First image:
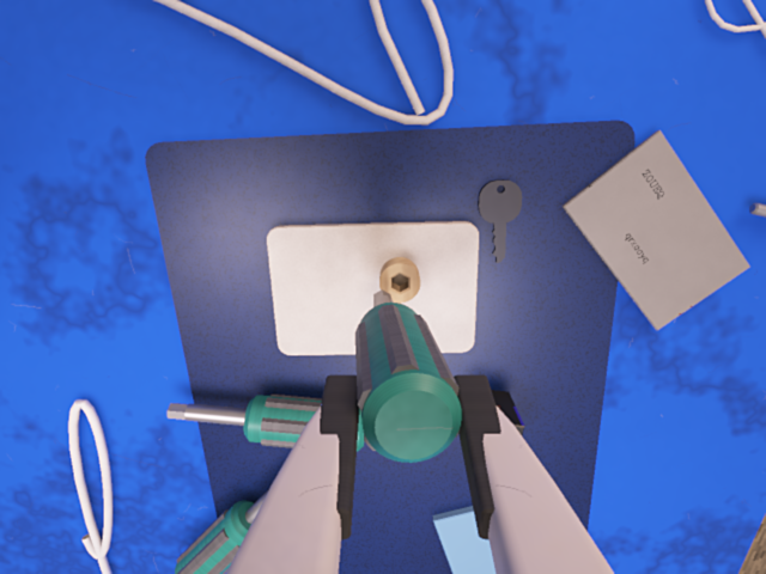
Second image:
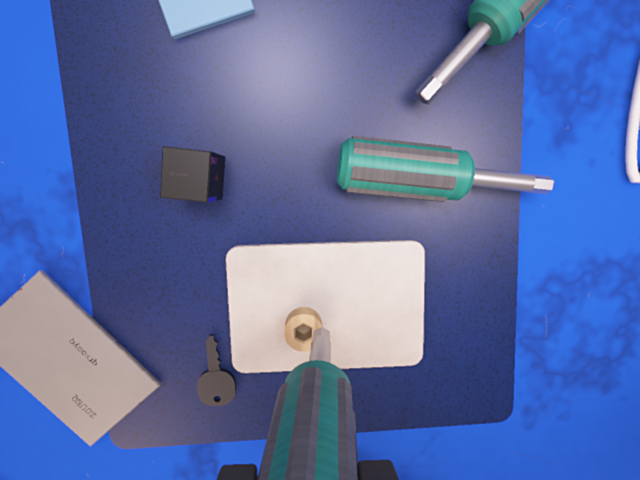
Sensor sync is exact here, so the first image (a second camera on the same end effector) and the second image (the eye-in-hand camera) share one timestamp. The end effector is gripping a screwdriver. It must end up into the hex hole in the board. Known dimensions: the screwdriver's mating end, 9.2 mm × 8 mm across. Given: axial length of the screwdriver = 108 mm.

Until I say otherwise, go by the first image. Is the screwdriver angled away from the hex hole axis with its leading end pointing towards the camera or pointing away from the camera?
away
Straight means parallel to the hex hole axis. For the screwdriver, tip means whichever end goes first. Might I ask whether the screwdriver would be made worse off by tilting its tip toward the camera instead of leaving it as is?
No
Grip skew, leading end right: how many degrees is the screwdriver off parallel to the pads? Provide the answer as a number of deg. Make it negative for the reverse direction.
-4.5
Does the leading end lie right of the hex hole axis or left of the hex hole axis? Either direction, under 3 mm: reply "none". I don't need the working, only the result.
left
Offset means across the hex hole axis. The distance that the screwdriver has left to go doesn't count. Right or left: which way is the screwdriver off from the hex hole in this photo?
It's off to the left.
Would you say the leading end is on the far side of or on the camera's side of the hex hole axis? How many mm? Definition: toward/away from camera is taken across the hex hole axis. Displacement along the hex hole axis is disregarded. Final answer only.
far side, 3.4 mm
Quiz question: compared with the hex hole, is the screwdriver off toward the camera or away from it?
Away from it
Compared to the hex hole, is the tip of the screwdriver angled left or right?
Left.
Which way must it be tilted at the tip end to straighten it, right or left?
right
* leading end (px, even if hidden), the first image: (381, 298)
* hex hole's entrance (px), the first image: (400, 283)
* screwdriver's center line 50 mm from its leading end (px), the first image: (391, 337)
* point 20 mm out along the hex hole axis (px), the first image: (401, 297)
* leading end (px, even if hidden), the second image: (321, 335)
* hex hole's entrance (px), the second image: (303, 333)
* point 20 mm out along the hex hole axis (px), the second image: (304, 349)
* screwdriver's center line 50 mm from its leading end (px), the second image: (316, 397)
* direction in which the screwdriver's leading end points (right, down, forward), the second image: [0.04, -0.21, 0.98]
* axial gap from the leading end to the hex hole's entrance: 11.7 mm
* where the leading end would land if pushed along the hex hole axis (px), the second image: (320, 326)
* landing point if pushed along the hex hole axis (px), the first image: (382, 290)
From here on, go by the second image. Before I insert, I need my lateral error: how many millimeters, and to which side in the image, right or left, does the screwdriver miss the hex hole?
8.9 mm, right
